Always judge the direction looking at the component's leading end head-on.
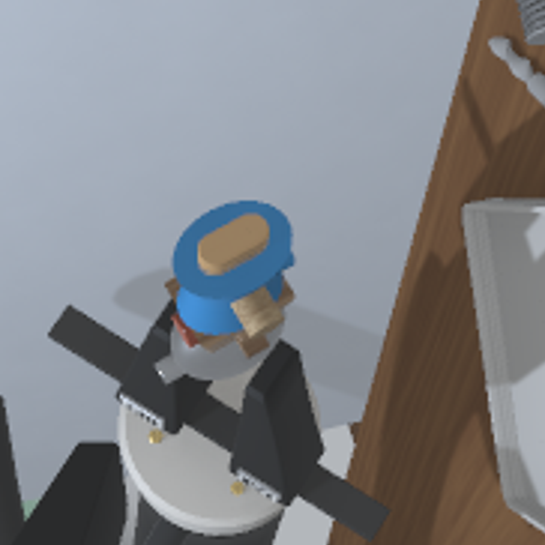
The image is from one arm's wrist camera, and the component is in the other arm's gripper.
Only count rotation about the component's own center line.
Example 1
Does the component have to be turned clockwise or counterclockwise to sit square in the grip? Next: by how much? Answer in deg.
counterclockwise, 26 deg
